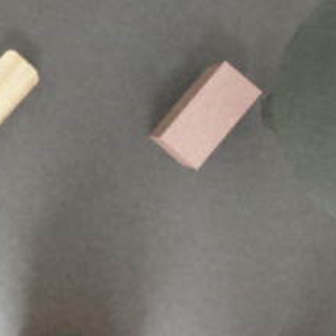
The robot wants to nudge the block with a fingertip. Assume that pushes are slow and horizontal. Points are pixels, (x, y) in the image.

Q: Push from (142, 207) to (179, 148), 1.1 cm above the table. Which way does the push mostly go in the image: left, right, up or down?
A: up

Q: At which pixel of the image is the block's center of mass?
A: (202, 115)

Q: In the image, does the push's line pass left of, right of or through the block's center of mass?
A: Through it

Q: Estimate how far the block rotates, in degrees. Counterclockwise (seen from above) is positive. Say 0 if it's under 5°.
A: 0
